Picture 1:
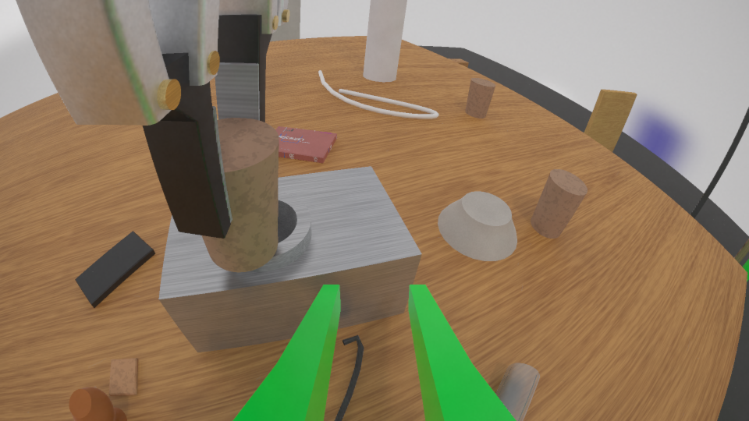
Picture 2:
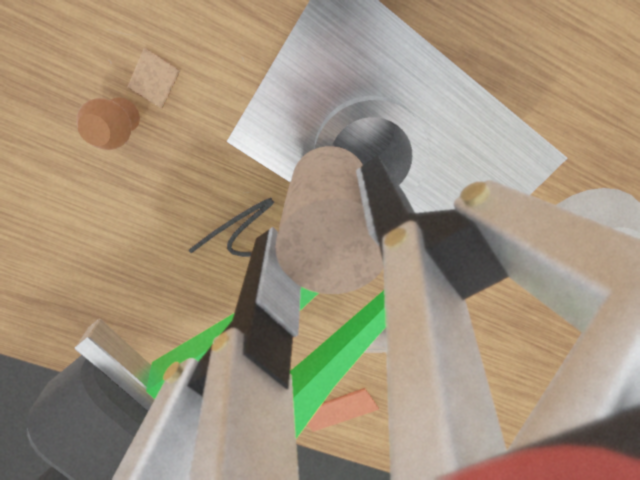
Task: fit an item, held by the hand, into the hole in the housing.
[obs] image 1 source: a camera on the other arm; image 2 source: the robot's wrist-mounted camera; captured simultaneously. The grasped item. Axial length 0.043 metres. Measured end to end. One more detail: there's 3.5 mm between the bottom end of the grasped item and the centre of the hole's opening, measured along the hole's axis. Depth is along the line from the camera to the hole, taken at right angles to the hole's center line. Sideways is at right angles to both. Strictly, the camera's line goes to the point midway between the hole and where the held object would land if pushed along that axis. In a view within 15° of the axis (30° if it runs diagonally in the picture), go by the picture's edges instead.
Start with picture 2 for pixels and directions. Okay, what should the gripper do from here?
Tilt the item's back end 3 degrees toward the camera, pivoting on its leading end. Move the item 15.7 mm right and 4.9 mm toward the camera. Then push it straight in.
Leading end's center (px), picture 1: (242, 243)
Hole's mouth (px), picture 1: (261, 221)
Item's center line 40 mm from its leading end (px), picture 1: (227, 149)
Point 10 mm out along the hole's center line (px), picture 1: (258, 202)
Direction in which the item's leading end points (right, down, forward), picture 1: [-0.15, 0.74, 0.66]
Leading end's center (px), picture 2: (329, 182)
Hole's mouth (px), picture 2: (370, 159)
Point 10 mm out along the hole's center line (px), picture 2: (373, 169)
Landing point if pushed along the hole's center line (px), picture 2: (329, 178)
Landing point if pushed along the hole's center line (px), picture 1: (244, 249)
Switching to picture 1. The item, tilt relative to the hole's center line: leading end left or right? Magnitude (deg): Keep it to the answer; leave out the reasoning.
Left, 3 degrees
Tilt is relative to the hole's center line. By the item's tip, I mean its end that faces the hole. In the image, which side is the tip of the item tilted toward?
Left
